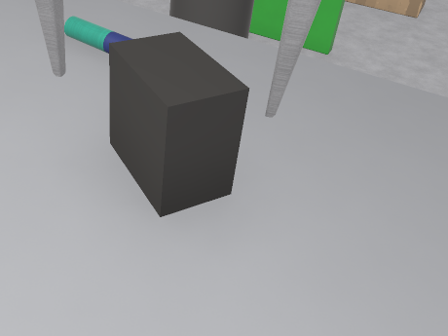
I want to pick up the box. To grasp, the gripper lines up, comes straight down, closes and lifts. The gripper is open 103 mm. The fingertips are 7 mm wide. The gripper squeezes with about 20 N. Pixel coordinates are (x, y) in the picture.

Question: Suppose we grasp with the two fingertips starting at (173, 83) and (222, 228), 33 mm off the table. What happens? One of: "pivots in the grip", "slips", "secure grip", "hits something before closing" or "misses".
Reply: hits something before closing
